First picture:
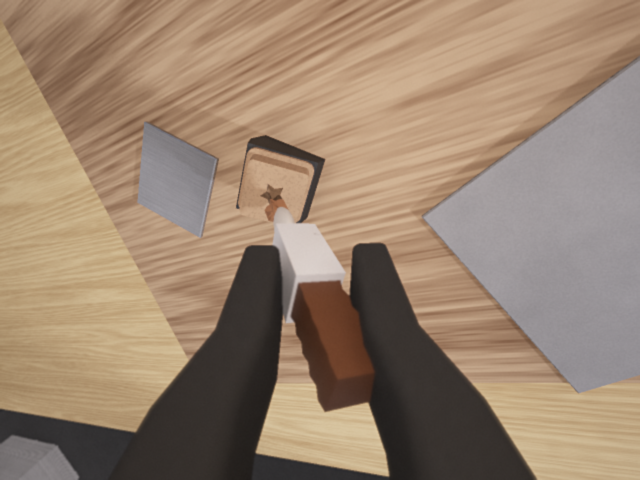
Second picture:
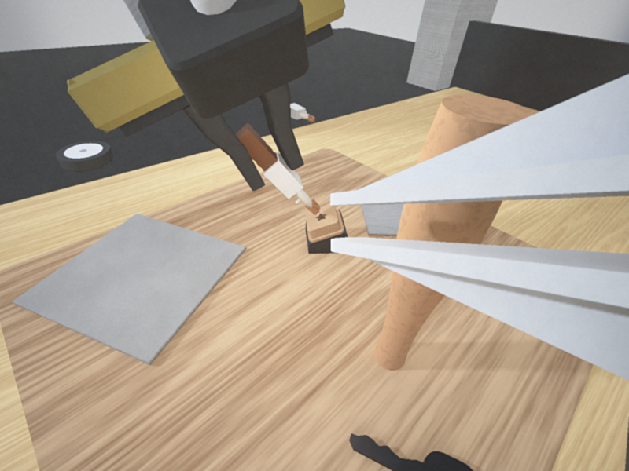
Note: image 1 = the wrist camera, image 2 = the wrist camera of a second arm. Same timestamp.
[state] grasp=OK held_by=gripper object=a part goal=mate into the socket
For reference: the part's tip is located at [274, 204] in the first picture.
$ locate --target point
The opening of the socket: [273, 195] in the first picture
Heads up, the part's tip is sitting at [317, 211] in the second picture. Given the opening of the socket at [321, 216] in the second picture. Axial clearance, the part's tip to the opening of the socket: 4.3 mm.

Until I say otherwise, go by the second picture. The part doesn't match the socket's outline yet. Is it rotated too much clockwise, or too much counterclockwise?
It's rotated too much counterclockwise.
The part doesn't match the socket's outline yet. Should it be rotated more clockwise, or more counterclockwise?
It should be rotated more clockwise.
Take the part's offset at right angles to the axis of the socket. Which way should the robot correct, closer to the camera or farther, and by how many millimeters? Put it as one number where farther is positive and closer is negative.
-2.0 mm
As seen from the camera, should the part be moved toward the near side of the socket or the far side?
near
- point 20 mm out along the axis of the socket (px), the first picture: [266, 218]
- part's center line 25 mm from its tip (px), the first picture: [290, 241]
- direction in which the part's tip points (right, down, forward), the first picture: [-0.32, -0.56, 0.76]
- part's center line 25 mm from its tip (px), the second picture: [296, 189]
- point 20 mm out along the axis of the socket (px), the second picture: [312, 195]
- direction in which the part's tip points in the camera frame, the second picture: [0.60, 0.57, 0.56]
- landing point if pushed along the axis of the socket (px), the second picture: [319, 216]
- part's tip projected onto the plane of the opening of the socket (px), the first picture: [275, 200]
